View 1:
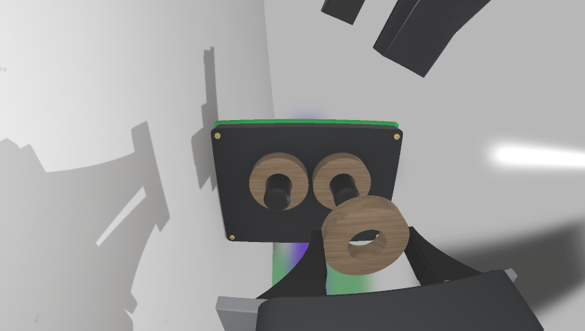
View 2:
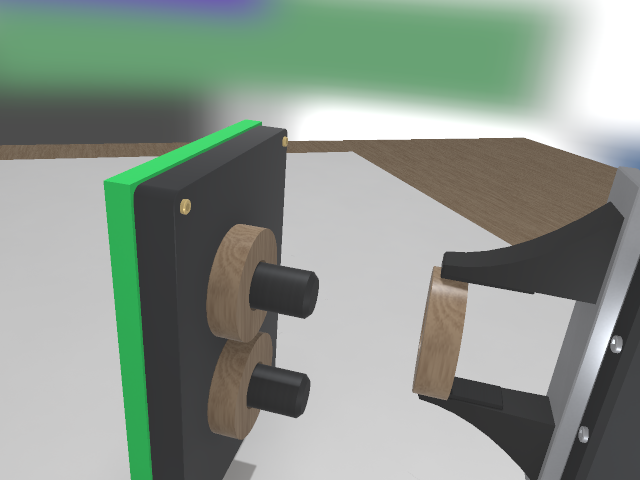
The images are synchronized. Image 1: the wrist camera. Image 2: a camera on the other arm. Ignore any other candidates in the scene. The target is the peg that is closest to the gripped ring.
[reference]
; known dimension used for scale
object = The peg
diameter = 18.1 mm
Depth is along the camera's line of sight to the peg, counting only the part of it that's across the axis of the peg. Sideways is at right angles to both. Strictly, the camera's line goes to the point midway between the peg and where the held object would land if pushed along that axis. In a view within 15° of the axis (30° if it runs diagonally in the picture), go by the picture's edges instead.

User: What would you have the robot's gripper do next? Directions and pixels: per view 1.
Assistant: Shift the gripped ring 2.3 mm left and 6.4 mm farther from the camera. Then push it straight on.
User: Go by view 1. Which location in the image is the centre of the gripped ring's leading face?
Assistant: [362, 231]
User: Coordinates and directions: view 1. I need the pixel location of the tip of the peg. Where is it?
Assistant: [347, 201]
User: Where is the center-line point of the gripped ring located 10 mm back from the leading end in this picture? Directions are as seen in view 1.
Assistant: [366, 243]
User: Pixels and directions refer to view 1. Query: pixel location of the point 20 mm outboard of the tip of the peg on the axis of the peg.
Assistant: [353, 218]
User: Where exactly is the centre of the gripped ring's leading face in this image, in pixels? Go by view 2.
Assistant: [422, 328]
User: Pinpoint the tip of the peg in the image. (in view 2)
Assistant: [314, 296]
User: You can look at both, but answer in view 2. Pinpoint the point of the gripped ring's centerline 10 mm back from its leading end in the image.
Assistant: [451, 333]
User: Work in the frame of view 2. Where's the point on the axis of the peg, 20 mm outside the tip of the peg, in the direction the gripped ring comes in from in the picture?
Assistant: [366, 306]
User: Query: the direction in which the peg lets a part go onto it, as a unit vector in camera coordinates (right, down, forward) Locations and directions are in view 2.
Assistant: [-0.97, -0.17, 0.20]
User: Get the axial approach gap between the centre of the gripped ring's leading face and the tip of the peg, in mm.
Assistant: 41.2 mm
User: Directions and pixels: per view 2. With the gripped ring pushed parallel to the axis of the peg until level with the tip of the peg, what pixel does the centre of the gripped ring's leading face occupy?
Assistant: [309, 305]
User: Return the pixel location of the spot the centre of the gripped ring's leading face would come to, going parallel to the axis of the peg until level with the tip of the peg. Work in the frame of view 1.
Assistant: [348, 192]
